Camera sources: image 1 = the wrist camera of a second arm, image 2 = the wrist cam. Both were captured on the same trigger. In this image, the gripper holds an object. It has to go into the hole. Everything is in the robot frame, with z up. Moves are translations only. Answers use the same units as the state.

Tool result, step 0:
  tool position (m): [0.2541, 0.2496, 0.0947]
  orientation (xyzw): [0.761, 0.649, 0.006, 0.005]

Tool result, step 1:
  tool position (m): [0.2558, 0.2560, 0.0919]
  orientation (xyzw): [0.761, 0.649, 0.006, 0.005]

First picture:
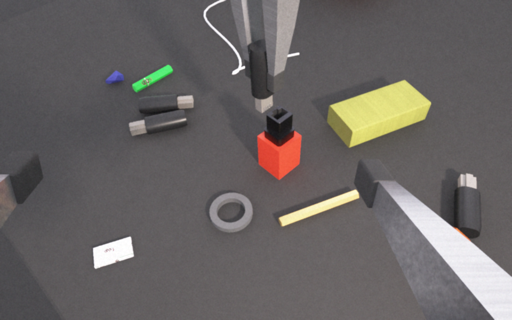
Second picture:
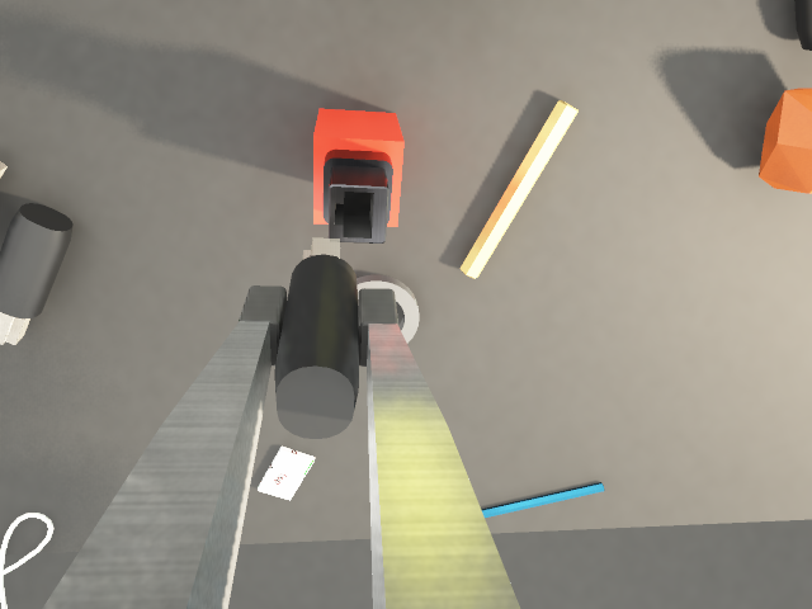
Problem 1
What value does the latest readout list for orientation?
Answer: [0.761, 0.649, 0.006, 0.005]

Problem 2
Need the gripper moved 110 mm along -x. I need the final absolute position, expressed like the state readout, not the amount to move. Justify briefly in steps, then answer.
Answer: Now at [0.2558, 0.2560, 0.0919]
Move by [-0.1100, 0.0000, 0.0000]
x: 0.2558 - 0.1100 = 0.1458
y: 0.2560 + 0.0000 = 0.2560
z: 0.0919 + 0.0000 = 0.0919
Answer: [0.1458, 0.2560, 0.0919]

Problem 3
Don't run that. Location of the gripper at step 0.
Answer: [0.2541, 0.2496, 0.0947]
